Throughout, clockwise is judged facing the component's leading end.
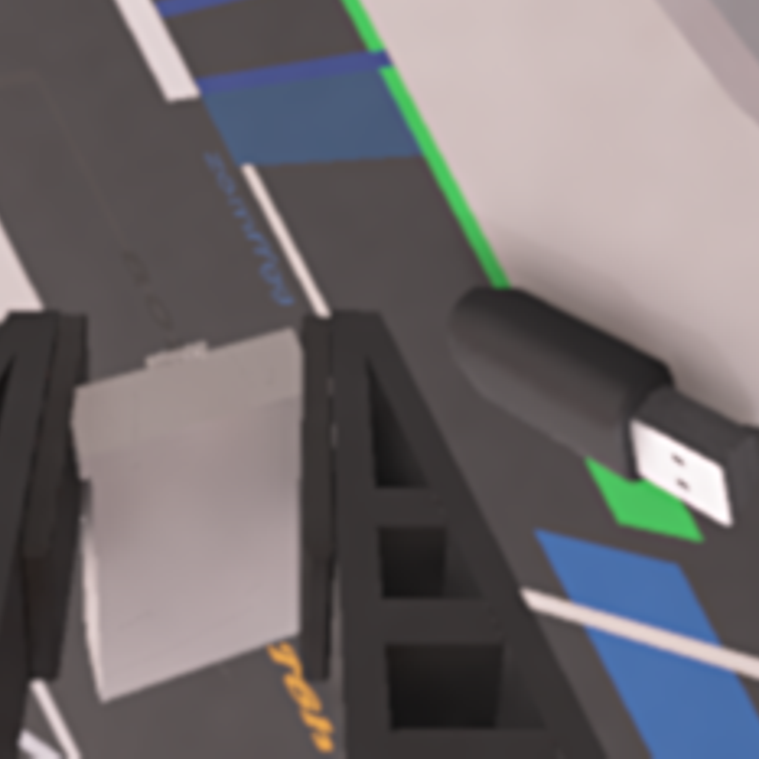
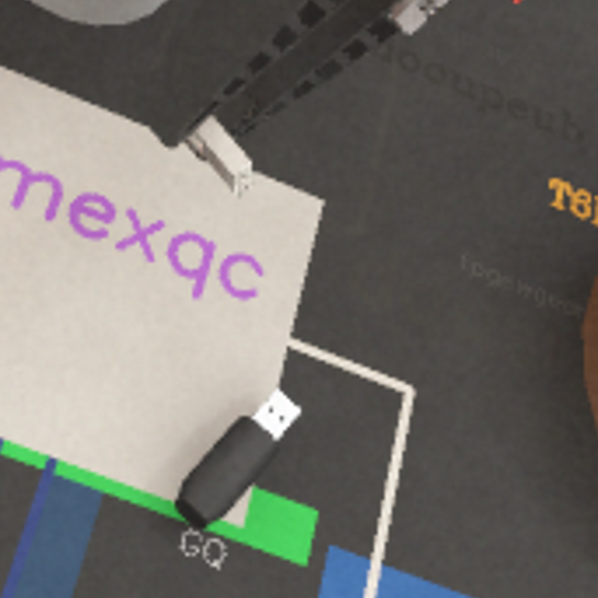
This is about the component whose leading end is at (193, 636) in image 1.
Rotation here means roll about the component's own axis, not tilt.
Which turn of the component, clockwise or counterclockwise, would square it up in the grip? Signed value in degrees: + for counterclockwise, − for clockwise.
19
